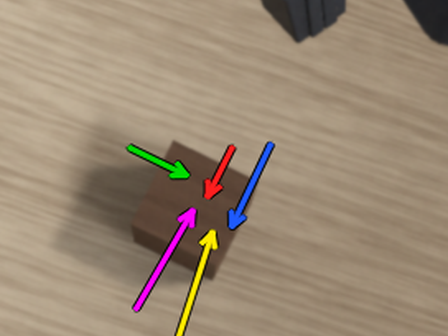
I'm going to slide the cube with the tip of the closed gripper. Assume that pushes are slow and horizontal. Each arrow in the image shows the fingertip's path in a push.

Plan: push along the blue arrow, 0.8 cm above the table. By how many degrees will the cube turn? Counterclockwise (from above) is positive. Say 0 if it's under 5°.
-20
